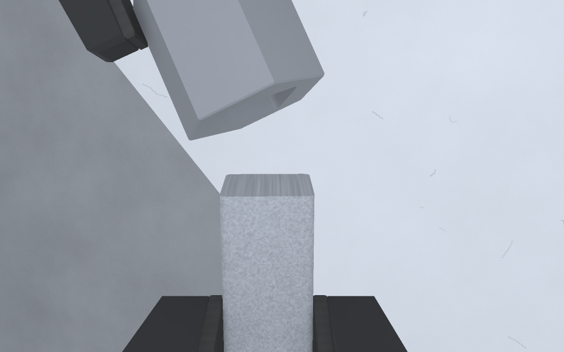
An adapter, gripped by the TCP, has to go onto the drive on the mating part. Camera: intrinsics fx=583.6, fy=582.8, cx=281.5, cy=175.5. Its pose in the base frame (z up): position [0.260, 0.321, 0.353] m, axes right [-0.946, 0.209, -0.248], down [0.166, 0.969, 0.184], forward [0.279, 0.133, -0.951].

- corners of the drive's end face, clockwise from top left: (226, 174), (309, 173), (315, 196), (219, 196)

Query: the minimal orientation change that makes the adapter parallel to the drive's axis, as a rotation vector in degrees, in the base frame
[-10, 1, -27]
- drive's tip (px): (267, 184)

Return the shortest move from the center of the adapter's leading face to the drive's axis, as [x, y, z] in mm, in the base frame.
[-7.7, 2.8, 21.2]

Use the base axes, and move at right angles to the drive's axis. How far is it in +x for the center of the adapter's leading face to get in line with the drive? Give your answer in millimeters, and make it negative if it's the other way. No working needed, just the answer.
-7.7
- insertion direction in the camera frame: [0.00, 0.97, 0.24]
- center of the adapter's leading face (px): (255, 109)
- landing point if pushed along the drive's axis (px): (256, 152)

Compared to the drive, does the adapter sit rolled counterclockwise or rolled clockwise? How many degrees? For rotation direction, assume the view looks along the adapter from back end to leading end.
counterclockwise, 19.6°

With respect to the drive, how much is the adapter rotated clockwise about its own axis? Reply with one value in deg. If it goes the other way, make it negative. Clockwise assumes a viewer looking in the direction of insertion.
-19.6

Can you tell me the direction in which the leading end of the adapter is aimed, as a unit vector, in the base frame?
[-0.25, 0.96, 0.13]

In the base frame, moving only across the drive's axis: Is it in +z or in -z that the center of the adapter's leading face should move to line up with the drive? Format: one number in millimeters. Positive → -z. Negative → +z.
-21.2
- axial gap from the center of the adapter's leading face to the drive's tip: 7.9 mm

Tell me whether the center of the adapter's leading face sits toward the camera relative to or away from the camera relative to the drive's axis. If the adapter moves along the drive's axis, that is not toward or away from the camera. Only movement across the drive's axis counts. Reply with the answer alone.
away
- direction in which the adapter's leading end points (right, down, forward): [0.40, 0.91, -0.07]

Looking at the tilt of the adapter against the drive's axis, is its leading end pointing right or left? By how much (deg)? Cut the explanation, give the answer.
right, 22.9°

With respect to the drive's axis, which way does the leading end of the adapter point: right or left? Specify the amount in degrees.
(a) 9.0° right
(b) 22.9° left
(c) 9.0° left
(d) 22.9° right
d

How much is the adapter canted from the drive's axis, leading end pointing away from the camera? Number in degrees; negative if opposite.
-18.7

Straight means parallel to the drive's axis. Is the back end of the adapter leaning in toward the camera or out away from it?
away
